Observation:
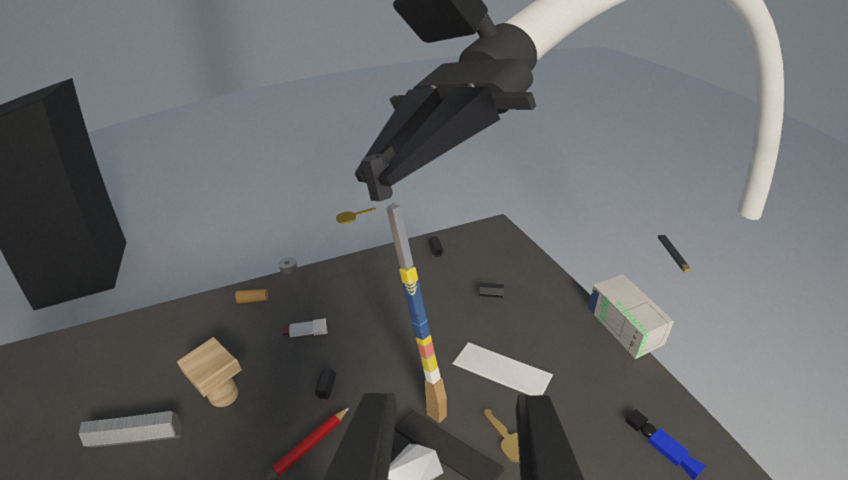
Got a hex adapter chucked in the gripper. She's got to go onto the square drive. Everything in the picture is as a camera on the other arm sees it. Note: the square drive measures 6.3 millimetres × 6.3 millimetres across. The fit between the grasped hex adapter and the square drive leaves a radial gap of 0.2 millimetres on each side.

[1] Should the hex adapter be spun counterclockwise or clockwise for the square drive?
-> Counterclockwise

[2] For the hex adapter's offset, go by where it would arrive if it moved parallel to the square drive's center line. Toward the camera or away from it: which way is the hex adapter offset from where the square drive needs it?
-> Away

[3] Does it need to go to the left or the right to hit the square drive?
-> right

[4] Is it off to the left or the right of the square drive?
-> left
